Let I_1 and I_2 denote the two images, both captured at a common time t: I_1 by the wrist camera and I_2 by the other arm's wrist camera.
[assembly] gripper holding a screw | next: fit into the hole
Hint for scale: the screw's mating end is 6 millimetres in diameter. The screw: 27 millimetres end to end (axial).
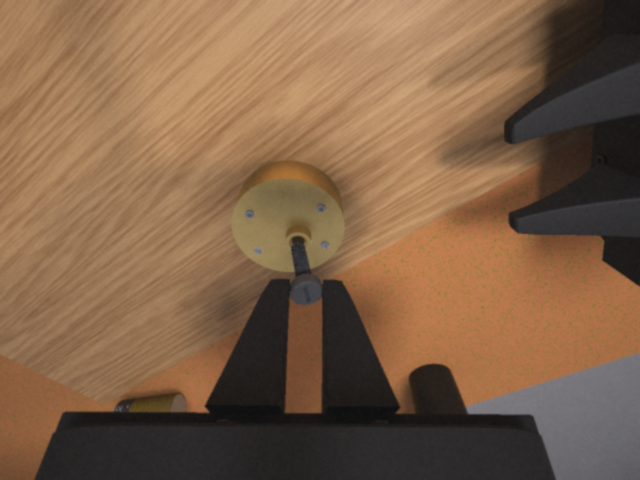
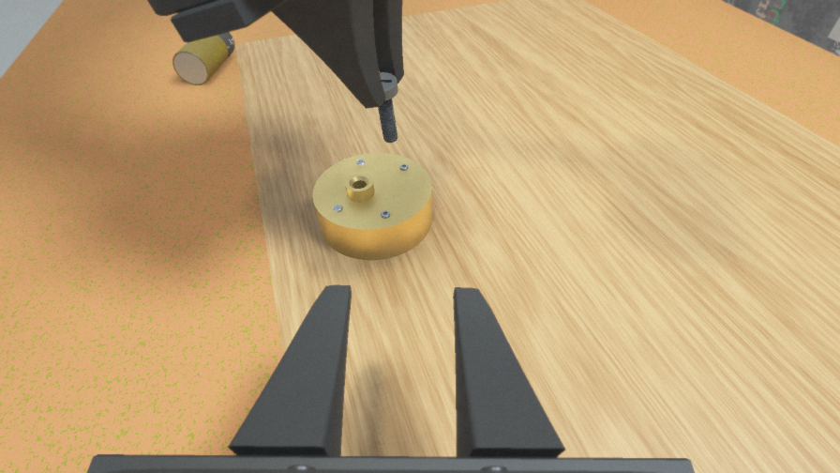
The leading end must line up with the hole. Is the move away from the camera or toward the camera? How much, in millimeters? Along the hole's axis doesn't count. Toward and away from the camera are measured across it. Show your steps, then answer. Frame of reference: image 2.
Image 2: leading end at x=390, y=138, hole at x=359, y=182
Image 1: leading end at x=297, y=247, hole at x=298, y=243
Let g be the gap along the axis, d the offset away from image 2's camera, and s the offset to the right in image 2
s ≈ 16.0 mm
In image 2 it looks 15.8 mm out along the axis: 0.79 g + 0.62 d - 0.03 s = 15.8
In image 1 it looks 0.0 mm across the axis (right is positive): -0.86 d - 0.5 s = 0.0
Solving: g = 27.9 mm, d = -9.3 mm
So: away, 9.3 mm
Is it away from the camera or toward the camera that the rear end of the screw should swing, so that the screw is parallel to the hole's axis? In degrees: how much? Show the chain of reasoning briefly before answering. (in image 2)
Leading end at x=390, y=138
10 mm back along its center line: x=387, y=119
If it were straight, that would be at x=388, y=116
The difference has a component of 1.9 px toward the camera
At about 1.36 px/mm, that's 1.9 / 1.36 = 1.4 mm
Its rear end leans asin(1.4 / 10) = 8° that way, so its leading end points away from the camera
So: away, 8°
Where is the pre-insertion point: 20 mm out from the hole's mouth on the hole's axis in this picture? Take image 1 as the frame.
x=296, y=269
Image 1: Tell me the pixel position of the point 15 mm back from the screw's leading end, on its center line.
x=302, y=271
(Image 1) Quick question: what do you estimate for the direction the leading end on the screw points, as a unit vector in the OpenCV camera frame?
[-0.17, -0.58, 0.80]
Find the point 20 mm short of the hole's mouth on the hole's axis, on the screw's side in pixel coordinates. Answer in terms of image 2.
x=353, y=146
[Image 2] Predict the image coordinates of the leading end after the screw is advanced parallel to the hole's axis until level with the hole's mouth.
x=395, y=191
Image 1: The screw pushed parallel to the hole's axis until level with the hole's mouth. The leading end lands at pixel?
x=299, y=211
